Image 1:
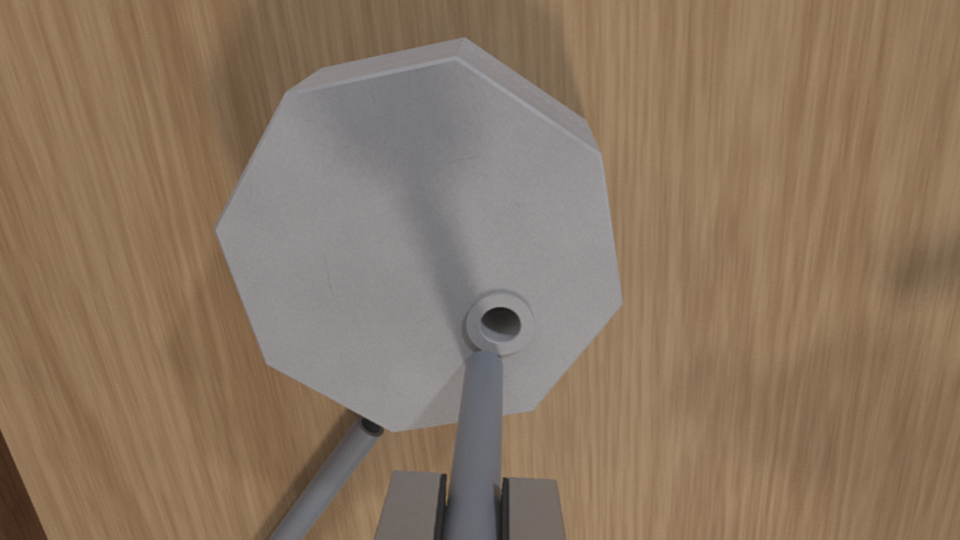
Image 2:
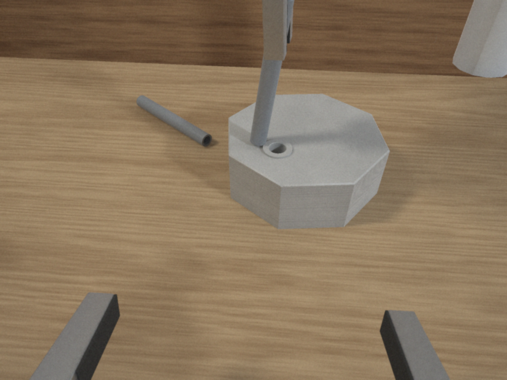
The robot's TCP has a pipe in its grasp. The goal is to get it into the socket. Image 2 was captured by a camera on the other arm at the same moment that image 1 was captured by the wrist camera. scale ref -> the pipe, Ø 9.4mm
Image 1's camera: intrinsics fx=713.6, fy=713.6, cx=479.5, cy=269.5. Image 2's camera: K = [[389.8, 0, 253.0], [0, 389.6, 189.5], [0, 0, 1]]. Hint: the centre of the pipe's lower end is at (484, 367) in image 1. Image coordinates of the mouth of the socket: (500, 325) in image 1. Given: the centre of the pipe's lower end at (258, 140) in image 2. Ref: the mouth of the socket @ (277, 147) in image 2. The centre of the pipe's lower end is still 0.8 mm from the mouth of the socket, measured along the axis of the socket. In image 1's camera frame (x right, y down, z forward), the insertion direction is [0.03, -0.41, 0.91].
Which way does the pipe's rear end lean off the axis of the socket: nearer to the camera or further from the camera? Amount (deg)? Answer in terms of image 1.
Nearer, 7.5 degrees
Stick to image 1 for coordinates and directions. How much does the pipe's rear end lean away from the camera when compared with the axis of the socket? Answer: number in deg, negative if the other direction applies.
-7.5
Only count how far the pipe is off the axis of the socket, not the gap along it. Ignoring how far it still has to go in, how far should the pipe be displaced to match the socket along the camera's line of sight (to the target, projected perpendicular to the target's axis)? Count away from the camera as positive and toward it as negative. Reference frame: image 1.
-12 mm
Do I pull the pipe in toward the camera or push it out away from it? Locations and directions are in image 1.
Pull it in toward the camera, 12 mm.
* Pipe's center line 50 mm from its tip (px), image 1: (475, 486)
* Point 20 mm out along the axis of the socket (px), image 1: (499, 370)
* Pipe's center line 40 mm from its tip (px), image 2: (269, 76)
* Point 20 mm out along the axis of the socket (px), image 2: (279, 117)
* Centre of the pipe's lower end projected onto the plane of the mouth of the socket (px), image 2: (258, 141)
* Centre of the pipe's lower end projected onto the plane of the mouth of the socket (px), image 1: (484, 366)
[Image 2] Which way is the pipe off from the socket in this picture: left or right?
left
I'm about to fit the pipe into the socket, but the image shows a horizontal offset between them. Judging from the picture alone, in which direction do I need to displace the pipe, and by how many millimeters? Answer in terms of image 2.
Right, 11 mm.
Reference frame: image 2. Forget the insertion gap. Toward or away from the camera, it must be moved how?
Toward the camera
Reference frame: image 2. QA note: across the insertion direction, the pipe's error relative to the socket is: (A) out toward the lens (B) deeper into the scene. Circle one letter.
B
